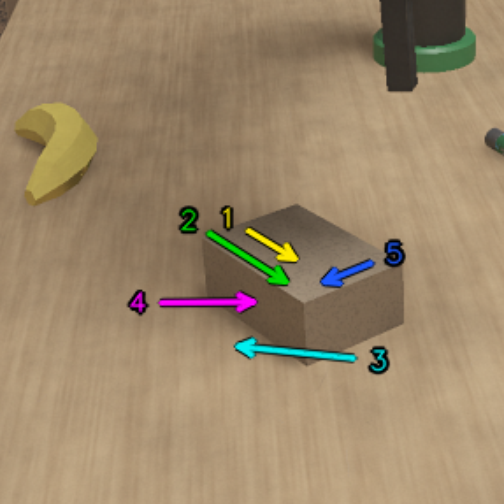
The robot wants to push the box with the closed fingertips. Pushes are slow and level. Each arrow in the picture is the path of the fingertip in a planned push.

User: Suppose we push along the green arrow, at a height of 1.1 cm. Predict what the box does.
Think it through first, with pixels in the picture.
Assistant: The push goes from [209, 233] to [285, 281].
In the picture, it goes mostly right.
The center of mass is at [301, 280]. Projected to the push's height, it's at [302, 293].
The push's line passes through the center of mass.
Pushing right, through the center of mass, slides it with almost no turn.
Answer: It slides along with almost no turn.
